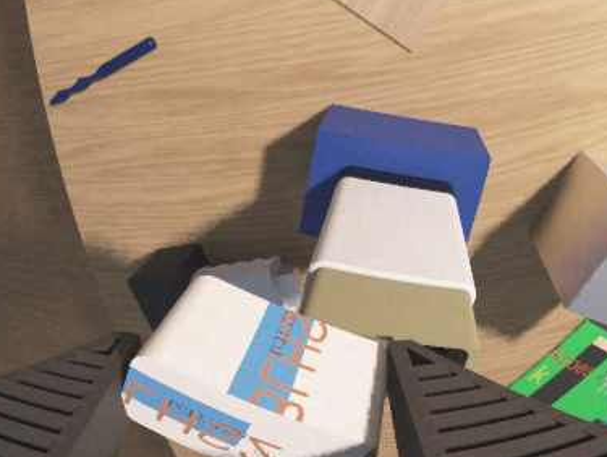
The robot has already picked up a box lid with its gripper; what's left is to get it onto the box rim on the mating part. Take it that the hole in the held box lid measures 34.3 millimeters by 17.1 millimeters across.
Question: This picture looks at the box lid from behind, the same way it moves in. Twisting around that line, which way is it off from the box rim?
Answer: Clockwise.
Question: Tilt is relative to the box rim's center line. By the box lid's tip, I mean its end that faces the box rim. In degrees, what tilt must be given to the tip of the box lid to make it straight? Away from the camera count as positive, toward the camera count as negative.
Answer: +3°
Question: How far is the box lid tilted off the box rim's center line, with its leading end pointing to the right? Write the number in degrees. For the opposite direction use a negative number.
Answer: 1
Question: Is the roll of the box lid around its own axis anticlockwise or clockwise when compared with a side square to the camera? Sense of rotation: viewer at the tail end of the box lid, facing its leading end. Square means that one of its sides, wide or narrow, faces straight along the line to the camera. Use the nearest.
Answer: Clockwise
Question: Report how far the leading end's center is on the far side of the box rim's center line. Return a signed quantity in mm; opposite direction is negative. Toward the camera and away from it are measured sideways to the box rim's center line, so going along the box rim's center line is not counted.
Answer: -3.4
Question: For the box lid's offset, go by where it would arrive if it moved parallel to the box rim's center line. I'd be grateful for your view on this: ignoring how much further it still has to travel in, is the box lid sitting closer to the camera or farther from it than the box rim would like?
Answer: closer
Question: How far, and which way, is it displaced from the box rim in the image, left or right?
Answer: 18.6 mm left
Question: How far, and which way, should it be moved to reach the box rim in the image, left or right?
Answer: 18.6 mm right
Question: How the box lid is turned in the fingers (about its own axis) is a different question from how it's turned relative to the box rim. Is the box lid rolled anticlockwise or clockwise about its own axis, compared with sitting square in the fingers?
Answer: Clockwise
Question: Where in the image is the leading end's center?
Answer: [278, 345]
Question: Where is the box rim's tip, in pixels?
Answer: [380, 367]
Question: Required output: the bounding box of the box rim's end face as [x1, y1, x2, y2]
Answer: [282, 317, 484, 405]
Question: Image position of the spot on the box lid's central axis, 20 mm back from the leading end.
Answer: [244, 427]
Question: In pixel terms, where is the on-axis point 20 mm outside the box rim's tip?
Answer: [371, 448]
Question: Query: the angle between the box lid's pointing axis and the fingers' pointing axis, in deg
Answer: 12°
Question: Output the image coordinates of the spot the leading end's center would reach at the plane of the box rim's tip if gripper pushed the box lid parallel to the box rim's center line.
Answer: [281, 336]
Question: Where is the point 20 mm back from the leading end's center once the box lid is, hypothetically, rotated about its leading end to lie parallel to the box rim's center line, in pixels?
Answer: [246, 424]
